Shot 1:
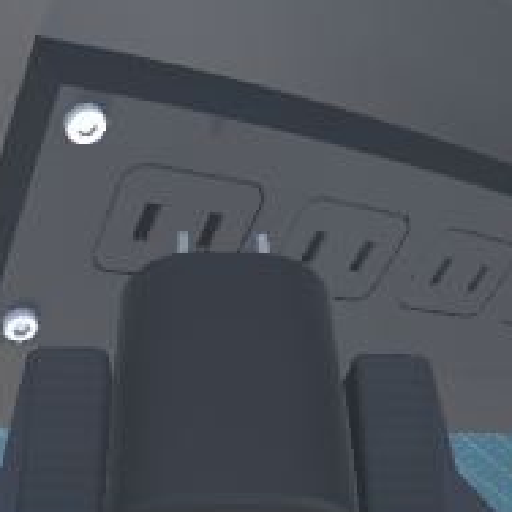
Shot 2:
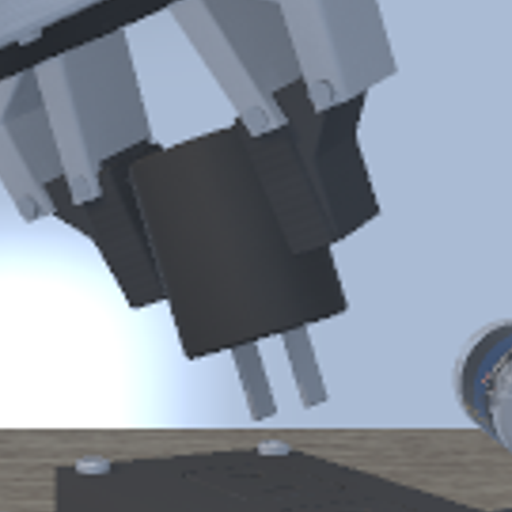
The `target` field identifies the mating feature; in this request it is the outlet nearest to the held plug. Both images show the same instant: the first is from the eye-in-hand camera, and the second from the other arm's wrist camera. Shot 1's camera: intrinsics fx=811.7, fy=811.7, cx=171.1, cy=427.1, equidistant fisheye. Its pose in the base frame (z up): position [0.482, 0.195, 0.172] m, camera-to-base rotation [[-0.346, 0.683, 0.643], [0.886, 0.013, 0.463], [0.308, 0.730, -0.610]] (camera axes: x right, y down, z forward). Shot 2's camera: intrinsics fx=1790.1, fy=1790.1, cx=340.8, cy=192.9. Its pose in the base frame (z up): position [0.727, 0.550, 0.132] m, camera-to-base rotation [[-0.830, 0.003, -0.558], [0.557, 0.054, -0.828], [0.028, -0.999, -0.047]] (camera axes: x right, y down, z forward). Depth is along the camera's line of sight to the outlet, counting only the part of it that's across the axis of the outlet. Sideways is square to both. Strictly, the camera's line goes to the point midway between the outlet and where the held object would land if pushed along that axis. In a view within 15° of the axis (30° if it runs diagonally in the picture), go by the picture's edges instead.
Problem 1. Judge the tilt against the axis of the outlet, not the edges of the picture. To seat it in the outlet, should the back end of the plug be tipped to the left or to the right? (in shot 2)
right
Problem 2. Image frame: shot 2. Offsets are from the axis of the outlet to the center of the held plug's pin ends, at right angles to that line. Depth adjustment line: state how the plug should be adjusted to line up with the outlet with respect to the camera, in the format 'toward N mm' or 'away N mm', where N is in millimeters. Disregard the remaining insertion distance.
toward 2.0 mm
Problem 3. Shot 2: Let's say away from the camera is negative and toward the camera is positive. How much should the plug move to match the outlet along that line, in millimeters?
+2.0 mm
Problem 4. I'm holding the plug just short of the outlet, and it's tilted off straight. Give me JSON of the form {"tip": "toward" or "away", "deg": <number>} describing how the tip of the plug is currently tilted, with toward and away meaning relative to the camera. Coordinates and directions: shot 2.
{"tip": "toward", "deg": 6.3}
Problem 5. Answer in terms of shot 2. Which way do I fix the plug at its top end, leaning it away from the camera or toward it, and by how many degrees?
Toward the camera, 6.3°
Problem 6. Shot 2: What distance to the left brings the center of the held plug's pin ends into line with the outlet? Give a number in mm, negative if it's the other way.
5.0
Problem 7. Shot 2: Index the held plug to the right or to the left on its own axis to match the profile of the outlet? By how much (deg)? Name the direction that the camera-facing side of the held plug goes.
21.8 deg left
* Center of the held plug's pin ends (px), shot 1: (221, 246)
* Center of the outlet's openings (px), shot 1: (179, 226)
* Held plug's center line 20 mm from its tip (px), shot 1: (225, 339)
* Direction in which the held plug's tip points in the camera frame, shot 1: [0.01, -0.83, 0.55]
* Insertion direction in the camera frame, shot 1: [-0.31, -0.73, 0.61]
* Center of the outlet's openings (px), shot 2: (262, 480)
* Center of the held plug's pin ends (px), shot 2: (291, 411)
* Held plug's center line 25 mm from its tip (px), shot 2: (252, 286)
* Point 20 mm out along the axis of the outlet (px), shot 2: (265, 376)
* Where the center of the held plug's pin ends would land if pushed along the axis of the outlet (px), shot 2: (289, 479)
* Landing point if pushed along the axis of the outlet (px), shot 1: (195, 203)
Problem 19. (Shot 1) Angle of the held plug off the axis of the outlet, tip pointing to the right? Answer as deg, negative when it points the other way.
19.5
